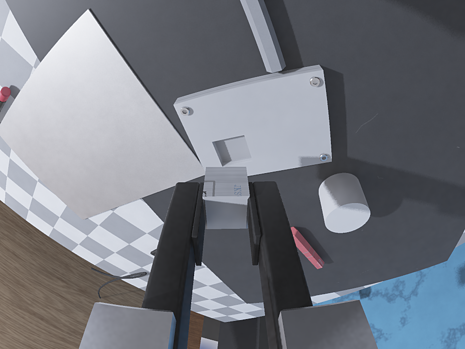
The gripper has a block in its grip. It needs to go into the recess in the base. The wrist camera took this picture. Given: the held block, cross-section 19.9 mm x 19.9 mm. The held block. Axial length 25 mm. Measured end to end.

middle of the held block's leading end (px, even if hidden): (226, 181)
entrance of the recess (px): (232, 151)
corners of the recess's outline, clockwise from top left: (211, 141), (244, 135), (252, 161), (222, 166)
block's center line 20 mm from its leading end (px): (226, 207)
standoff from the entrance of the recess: 33.7 mm
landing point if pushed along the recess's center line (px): (231, 144)

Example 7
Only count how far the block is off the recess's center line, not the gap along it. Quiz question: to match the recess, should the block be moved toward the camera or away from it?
Away from it

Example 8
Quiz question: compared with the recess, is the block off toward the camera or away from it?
Toward it

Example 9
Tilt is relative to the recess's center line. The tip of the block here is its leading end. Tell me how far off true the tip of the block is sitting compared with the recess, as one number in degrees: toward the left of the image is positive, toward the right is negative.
4.9°

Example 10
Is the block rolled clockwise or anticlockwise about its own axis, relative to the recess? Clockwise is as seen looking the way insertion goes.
clockwise

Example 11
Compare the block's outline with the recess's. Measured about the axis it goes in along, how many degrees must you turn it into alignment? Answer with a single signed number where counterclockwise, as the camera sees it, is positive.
+16.9 degrees

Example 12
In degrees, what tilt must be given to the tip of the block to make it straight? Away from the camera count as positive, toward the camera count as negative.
-8.1°

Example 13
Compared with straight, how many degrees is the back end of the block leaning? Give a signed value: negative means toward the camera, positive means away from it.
-8.1°
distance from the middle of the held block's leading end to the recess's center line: 5.7 mm
